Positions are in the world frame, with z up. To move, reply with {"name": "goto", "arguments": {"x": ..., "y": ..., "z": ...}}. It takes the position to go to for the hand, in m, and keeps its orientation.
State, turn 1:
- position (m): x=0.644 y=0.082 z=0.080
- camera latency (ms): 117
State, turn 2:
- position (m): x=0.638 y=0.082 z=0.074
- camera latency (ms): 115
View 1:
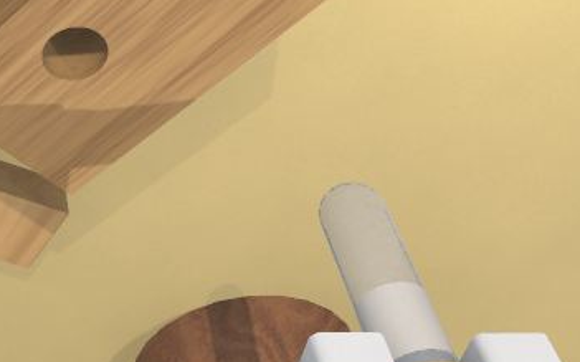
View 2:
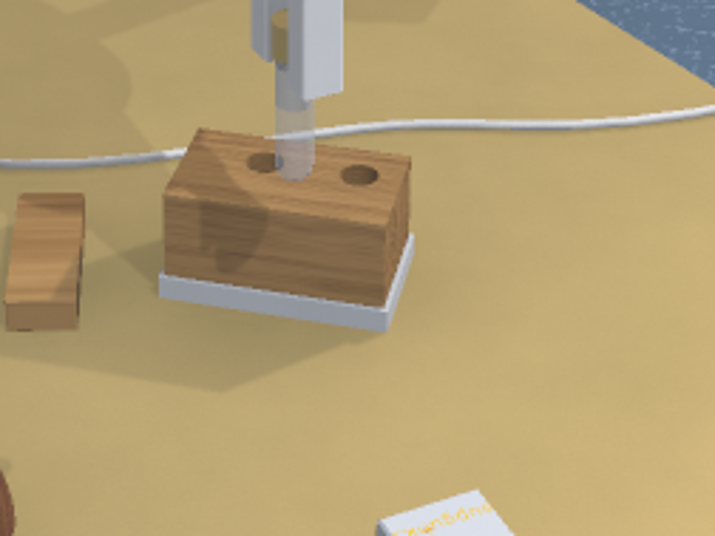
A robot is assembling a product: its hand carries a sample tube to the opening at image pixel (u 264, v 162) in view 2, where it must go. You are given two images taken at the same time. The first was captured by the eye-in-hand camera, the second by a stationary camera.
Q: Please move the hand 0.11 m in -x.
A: {"name": "goto", "arguments": {"x": 0.528, "y": 0.082, "z": 0.074}}
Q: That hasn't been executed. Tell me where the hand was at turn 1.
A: x=0.644 y=0.082 z=0.080
